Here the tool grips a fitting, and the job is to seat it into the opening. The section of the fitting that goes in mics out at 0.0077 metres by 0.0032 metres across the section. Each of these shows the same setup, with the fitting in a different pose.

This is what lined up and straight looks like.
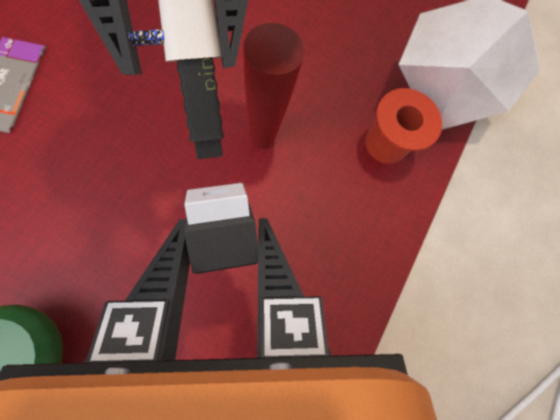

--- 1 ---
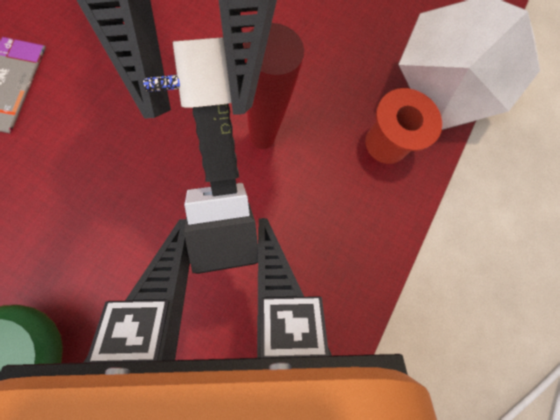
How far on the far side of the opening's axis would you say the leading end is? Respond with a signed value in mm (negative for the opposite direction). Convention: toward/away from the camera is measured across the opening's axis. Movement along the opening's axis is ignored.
-3.0

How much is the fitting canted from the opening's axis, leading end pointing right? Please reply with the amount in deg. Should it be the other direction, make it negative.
1

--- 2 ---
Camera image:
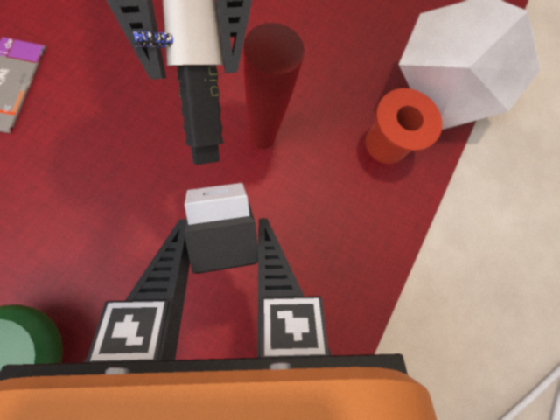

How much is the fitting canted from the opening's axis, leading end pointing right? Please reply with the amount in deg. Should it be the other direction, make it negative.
-3
